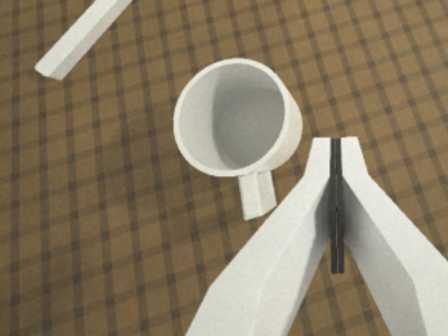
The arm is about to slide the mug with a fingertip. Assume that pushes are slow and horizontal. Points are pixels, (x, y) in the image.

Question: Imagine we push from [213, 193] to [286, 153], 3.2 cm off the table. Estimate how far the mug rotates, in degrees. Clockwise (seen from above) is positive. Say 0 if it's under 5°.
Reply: -44
